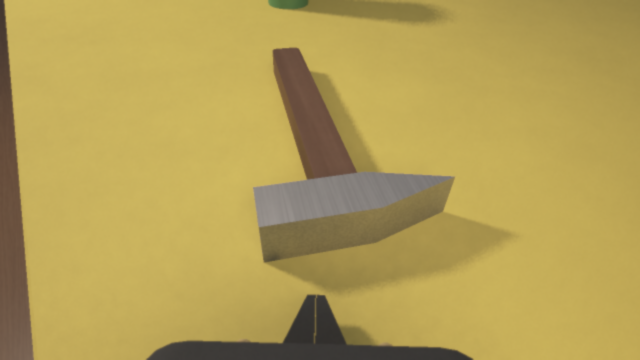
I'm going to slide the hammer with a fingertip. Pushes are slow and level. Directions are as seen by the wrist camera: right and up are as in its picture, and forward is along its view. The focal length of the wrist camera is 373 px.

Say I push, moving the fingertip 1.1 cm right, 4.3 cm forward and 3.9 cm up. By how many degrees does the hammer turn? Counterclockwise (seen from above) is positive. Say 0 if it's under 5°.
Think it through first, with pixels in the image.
The push goes from (315, 300) to (338, 197).
In the image, it goes mostly up.
The center of mass is at (334, 198).
The push's line passes through the center of mass.
Pushing up, through the center of mass, slides it with almost no turn.
Answer: 0
